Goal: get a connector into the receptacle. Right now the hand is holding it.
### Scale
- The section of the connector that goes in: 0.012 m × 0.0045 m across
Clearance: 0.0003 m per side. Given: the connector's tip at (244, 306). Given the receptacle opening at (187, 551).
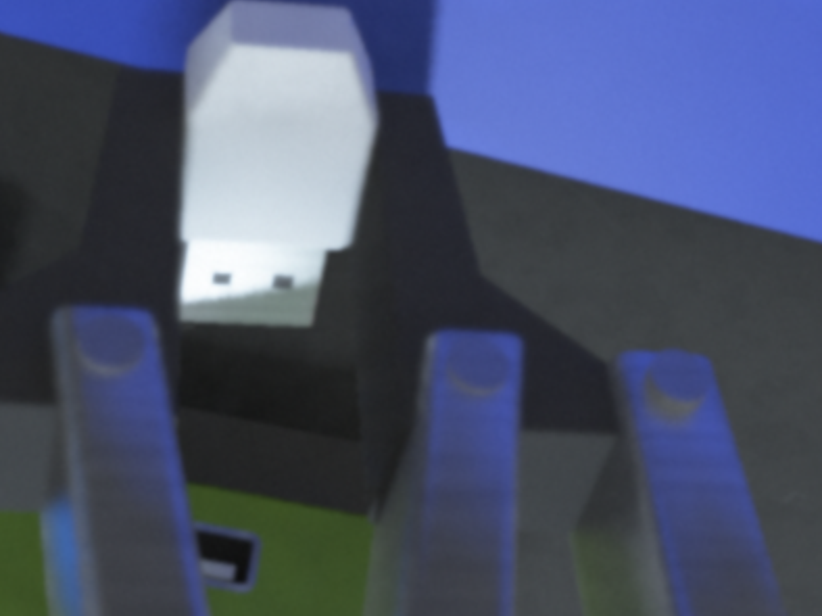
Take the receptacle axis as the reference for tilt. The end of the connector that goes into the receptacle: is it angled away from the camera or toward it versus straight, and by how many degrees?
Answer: Toward the camera, 5°

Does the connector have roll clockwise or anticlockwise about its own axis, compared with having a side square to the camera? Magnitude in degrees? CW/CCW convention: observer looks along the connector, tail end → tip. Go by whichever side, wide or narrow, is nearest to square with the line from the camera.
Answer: 8 deg anticlockwise

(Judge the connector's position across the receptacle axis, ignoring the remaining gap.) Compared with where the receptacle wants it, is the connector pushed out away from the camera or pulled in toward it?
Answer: Pushed out

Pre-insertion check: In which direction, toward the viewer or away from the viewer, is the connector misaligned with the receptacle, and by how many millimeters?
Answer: Away from the viewer, 6.9 mm

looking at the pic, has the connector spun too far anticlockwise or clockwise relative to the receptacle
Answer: anticlockwise

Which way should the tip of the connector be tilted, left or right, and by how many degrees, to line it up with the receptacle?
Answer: Left, 3 degrees

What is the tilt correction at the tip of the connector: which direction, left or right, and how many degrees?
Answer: Left, 3°
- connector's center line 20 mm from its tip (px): (272, 138)
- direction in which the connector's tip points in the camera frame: [-0.18, 0.79, 0.58]
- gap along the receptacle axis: 29.8 mm
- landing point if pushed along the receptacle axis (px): (199, 489)
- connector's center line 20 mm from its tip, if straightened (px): (280, 155)
